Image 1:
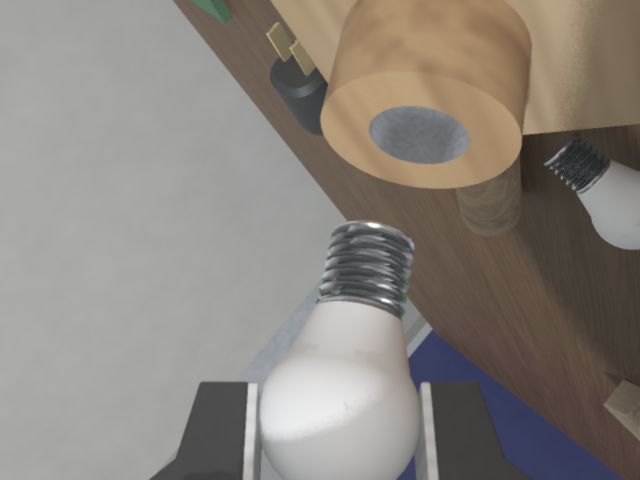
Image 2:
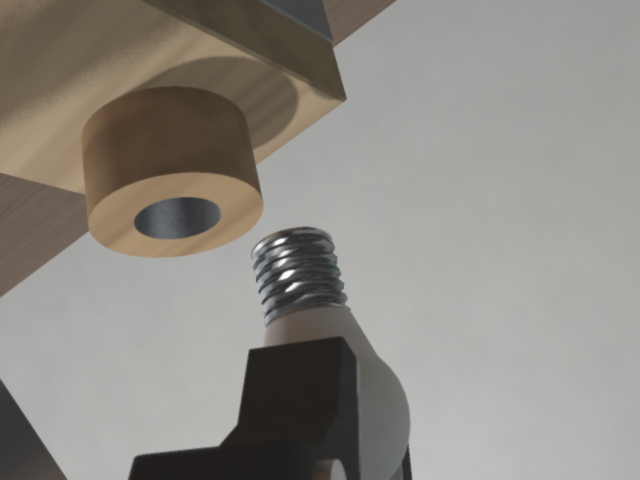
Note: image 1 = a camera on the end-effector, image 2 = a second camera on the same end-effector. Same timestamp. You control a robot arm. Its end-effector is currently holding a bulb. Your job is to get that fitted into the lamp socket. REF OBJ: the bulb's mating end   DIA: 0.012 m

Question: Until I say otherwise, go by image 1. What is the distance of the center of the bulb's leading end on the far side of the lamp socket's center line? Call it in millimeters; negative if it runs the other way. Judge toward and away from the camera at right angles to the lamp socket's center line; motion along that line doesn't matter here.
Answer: 14.8
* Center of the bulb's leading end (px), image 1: (373, 238)
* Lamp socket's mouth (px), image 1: (418, 136)
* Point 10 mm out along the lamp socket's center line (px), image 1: (405, 206)
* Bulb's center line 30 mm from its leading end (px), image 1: (330, 456)
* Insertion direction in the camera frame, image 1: [0.21, -0.89, 0.41]
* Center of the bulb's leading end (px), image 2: (291, 245)
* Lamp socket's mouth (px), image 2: (178, 219)
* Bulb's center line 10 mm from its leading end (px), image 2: (305, 311)
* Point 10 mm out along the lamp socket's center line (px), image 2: (187, 282)
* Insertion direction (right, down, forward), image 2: [-0.21, -0.88, 0.42]
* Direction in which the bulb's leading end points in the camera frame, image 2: [-0.21, -0.88, 0.42]
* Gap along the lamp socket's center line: 7.9 mm
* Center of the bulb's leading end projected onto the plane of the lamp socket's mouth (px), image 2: (281, 196)
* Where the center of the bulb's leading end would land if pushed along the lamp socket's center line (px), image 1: (383, 189)

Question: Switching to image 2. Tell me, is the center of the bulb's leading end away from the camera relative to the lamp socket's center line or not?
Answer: No

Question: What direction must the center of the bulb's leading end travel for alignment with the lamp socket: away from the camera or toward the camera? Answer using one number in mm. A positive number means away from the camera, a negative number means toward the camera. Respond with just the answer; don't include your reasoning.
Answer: 1.3
